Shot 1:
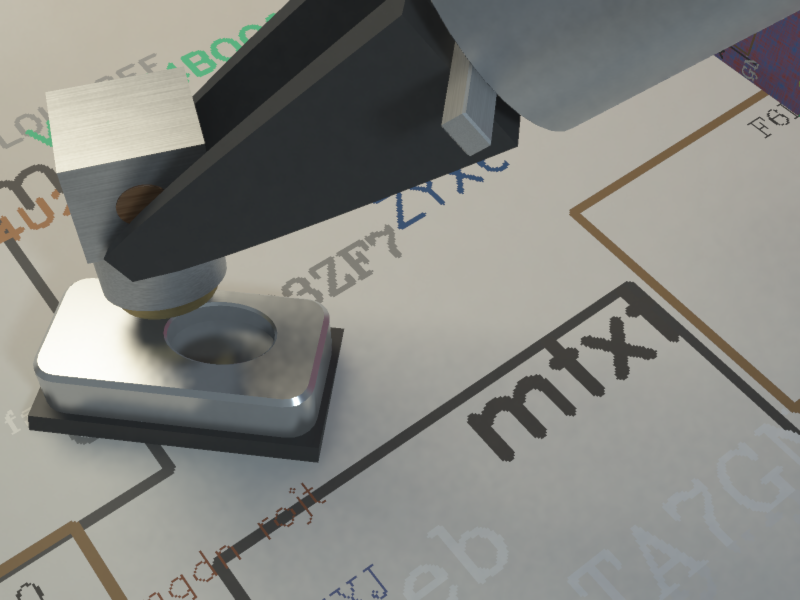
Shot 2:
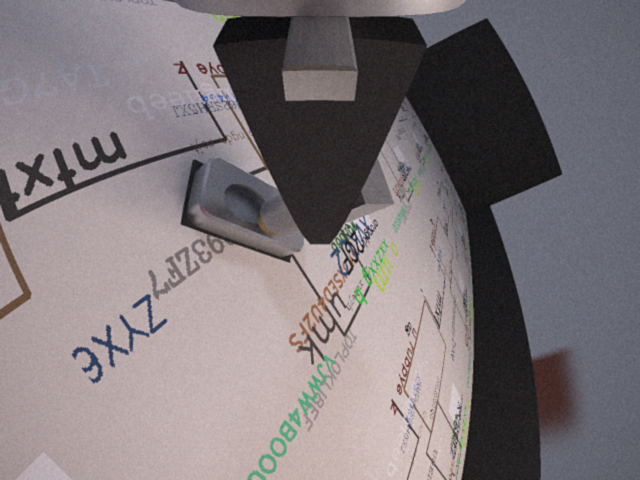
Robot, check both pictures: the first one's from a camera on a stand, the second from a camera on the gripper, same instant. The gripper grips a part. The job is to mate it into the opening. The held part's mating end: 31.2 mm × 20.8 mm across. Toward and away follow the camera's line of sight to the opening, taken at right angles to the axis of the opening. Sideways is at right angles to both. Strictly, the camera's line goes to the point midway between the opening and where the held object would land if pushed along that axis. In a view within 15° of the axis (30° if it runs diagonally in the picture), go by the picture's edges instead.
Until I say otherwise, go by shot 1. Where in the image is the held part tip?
(169, 293)
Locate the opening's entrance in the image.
(220, 332)
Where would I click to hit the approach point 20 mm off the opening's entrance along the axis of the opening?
(212, 289)
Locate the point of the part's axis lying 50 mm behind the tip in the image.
(138, 177)
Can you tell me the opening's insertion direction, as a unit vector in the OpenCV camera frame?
[0.00, 0.66, 0.75]
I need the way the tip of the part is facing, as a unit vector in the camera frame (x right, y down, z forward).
[0.00, 0.64, 0.77]
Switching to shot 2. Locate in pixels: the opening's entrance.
(247, 203)
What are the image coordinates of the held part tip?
(274, 220)
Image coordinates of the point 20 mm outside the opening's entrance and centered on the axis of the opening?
(268, 192)
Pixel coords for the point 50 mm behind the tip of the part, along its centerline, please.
(337, 190)
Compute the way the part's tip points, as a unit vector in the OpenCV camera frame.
[-0.77, 0.29, 0.57]
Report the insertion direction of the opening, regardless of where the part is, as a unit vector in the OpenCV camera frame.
[-0.77, 0.26, 0.59]
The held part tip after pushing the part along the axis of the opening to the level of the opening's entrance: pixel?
(267, 223)
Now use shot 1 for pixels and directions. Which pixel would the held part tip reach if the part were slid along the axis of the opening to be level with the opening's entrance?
(172, 308)
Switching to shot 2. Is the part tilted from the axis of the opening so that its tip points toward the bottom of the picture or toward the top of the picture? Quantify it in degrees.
Down, 1.4°
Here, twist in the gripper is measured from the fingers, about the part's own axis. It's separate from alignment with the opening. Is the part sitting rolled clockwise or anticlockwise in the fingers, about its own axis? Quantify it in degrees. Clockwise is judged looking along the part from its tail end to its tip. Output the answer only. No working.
Anticlockwise, 24.0°
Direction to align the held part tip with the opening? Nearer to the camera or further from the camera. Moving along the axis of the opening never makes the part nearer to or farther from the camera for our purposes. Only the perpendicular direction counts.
Nearer
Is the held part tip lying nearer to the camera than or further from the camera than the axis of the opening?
Further
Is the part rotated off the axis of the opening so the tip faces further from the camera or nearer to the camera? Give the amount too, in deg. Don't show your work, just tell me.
Nearer, 1.4°
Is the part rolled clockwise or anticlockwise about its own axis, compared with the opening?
Anticlockwise
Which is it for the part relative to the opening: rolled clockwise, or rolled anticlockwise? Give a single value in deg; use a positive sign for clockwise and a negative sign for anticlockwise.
-24.0
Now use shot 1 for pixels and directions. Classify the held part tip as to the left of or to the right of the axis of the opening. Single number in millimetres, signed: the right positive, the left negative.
-12.8
